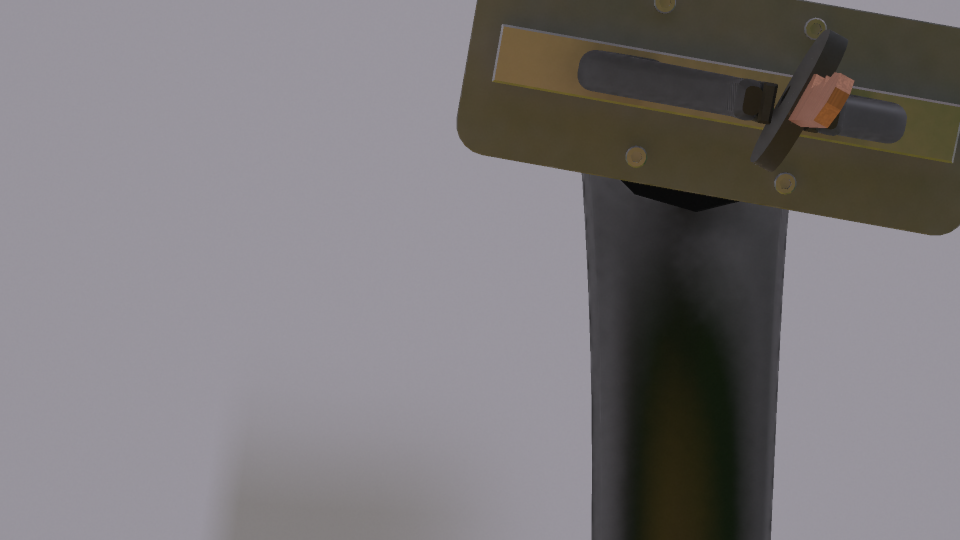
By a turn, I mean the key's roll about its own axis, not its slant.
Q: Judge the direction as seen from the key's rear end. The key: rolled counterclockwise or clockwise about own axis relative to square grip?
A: counterclockwise
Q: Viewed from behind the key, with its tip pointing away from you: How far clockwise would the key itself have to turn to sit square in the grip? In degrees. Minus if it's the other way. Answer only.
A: 19
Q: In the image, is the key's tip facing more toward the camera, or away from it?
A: toward
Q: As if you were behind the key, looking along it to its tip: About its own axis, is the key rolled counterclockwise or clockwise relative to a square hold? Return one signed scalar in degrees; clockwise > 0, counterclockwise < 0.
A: -19
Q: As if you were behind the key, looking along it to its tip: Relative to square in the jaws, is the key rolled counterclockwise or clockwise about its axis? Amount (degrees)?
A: counterclockwise, 19°
